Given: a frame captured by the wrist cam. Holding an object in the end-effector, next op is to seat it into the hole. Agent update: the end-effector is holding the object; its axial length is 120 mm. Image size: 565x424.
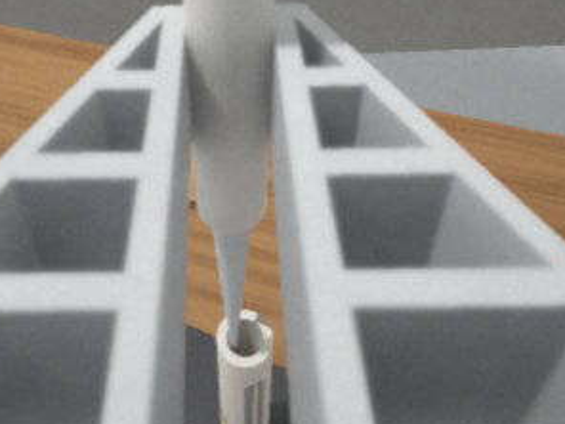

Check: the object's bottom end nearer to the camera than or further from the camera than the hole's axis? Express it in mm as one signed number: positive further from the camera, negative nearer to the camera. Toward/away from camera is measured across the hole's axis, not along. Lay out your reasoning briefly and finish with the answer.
Lower end at (233, 343), hole at (244, 337)
Gap along the axis ≈ 2.0 mm
Pushed straight in, it lands at (233, 347)
Its miss has a component of 10.1 px nearer to the camera
Scale that way ≈ 4.95 px/mm
Offset = 10.1 / 4.95 = 2.0 mm
Final answer: -2.0
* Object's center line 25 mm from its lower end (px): (232, 275)
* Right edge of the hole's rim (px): (263, 337)
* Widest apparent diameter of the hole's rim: 39 px
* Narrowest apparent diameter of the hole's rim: 38 px
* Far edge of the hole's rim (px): (244, 318)
